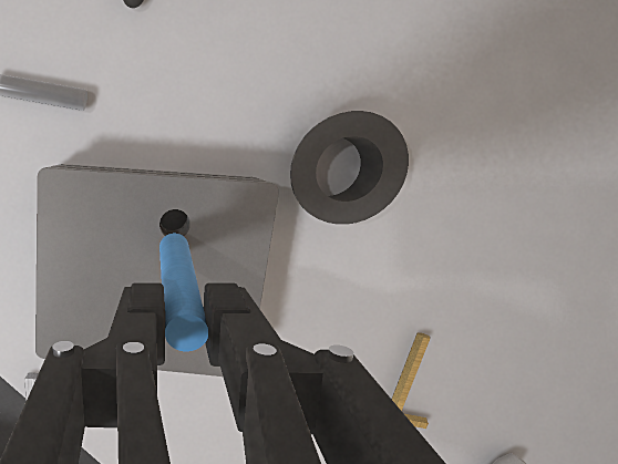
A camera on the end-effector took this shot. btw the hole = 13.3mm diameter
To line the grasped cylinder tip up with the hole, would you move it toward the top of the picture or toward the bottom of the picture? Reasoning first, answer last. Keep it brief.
Tip at [173, 246], hole at [174, 224]
Gap along the axis ≈ 7.3 mm
Pushed straight in, it lands at [173, 243]
Its miss has a component of 18.7 px toward the bottom of the picture
Scale that way ≈ 2.24 px/mm
Offset = 18.7 / 2.24 = 8.3 mm
Answer: up
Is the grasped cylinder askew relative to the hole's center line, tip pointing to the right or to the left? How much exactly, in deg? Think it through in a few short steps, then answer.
Tip at [173, 246]
50 mm back along its center line: [182, 303]
If it were straight, that would be at [180, 283]
The difference has a component of 3.0 px to the right
At about 3.19 px/mm, that's 3.0 / 3.19 = 0.9 mm
Its rear end leans asin(0.9 / 50) = 1° that way, so its tip points to the left
Answer: left, 1°
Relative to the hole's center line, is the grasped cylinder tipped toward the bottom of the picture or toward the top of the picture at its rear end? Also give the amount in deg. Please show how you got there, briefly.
Tip at [173, 246]
50 mm back along its center line: [182, 303]
If it were straight, that would be at [180, 283]
The difference has a component of 20.7 px toward the bottom of the picture
At about 2.99 px/mm, that's 20.7 / 2.99 = 6.9 mm
Its rear end leans asin(6.9 / 50) = 8° that way, so its tip points toward the top of the picture
Answer: down, 8°
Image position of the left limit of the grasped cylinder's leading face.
[159, 246]
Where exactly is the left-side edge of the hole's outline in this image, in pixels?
[159, 224]
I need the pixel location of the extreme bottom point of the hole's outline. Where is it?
[174, 239]
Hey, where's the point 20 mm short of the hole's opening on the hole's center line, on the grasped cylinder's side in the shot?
[176, 233]
